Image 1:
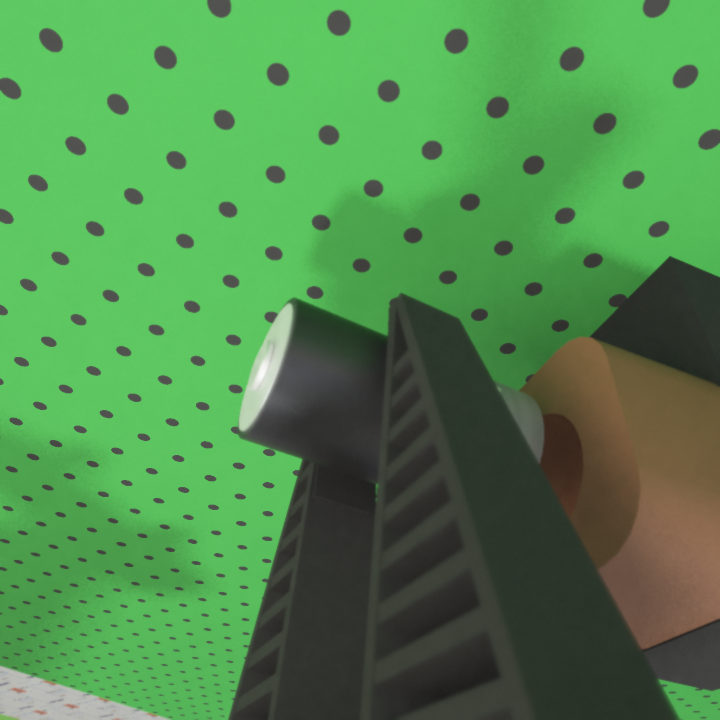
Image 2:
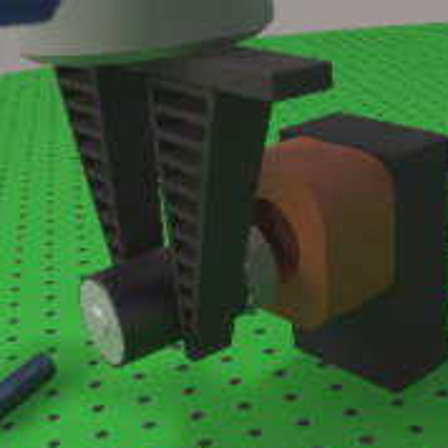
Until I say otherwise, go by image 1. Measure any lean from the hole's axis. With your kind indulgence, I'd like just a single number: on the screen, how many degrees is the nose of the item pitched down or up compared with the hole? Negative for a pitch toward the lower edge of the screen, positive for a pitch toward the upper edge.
-3°

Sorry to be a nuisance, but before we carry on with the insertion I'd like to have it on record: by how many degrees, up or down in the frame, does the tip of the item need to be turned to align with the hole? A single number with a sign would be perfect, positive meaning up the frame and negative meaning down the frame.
+3°

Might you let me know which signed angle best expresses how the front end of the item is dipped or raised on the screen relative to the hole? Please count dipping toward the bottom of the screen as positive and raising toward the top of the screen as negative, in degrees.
+3°

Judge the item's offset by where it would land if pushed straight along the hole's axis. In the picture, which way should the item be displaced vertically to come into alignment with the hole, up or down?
Down

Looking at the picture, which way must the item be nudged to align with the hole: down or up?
Down

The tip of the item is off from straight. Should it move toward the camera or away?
toward

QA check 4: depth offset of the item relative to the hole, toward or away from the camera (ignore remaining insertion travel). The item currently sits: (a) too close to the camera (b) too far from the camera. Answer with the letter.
b

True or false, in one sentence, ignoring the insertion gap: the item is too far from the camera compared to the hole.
True, it is too far from the camera.
